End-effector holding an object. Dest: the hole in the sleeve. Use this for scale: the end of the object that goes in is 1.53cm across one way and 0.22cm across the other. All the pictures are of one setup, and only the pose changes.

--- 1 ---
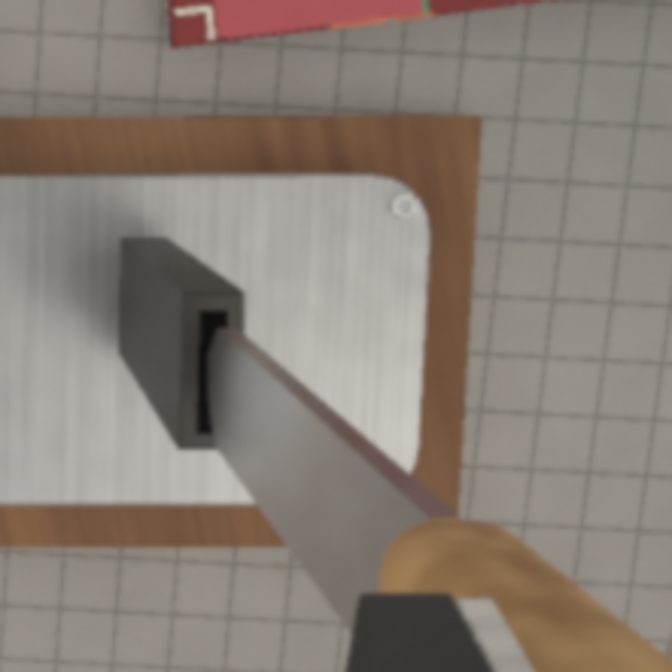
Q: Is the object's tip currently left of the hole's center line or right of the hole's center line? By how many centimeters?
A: 0.0 cm

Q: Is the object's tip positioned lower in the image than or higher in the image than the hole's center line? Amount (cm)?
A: 0.0 cm
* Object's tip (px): [212, 372]
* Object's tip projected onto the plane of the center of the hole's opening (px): [212, 372]
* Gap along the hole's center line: 0.0 cm

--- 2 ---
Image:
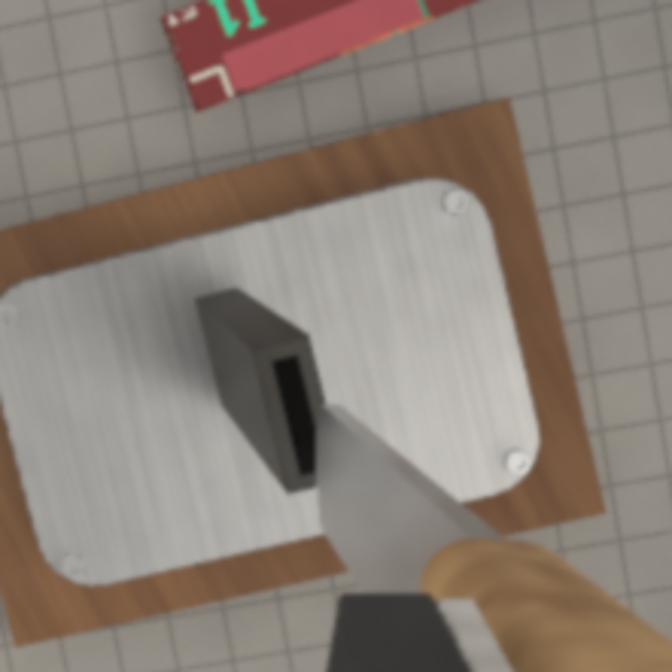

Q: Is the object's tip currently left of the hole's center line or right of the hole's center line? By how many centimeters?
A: Right, 0.1 cm

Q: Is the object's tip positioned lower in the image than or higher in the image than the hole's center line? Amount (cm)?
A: Lower, 0.3 cm
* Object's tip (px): [320, 454]
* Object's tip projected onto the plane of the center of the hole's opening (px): [303, 437]
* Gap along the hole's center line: 1.0 cm
